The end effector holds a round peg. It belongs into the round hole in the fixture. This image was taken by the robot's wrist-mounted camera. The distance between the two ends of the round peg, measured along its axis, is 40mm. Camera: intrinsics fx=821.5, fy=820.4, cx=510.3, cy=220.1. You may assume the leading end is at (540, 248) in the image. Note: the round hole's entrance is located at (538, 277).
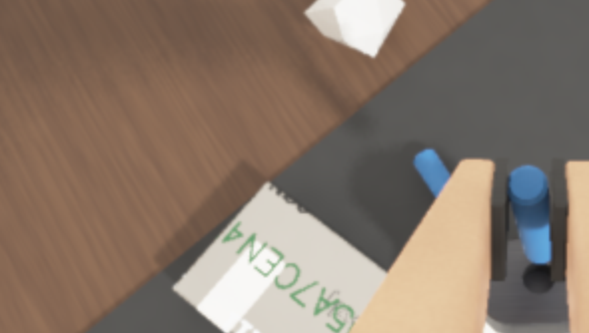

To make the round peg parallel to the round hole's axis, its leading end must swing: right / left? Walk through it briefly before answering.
Leading end at (540, 248)
30 mm back along its center line: (530, 203)
If it were straight, that would be at (543, 203)
The difference has a component of 12.5 px left
At about 5.75 px/mm, that's 12.5 / 5.75 = 2.2 mm
Its rear end leans asin(2.2 / 30) = 4° that way, so its leading end points right
Answer: left

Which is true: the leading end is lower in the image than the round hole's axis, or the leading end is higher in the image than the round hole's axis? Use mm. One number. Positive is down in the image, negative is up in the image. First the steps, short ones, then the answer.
Leading end at (540, 248), round hole at (538, 277)
Gap along the axis ≈ 12.4 mm
Pushed straight in, it lands at (539, 262)
Its miss has a component of 15.1 px up in the image
Scale that way ≈ 4.37 px/mm
Offset = 15.1 / 4.37 = 3.5 mm
Answer: -3.5
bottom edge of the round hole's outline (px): (539, 293)
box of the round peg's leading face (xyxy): [527, 236, 553, 260]
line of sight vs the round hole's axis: 13 degrees
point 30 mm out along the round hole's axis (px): (541, 242)
